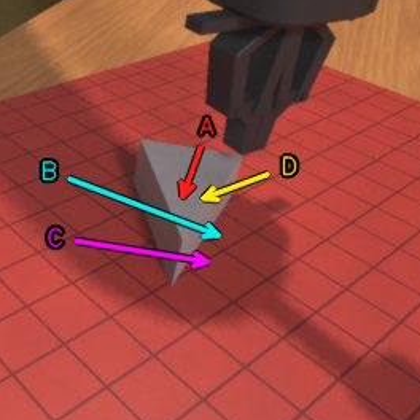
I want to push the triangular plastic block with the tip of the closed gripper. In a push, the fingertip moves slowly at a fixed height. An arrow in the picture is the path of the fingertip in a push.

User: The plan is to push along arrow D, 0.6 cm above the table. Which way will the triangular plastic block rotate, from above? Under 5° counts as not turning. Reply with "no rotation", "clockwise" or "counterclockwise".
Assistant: no rotation
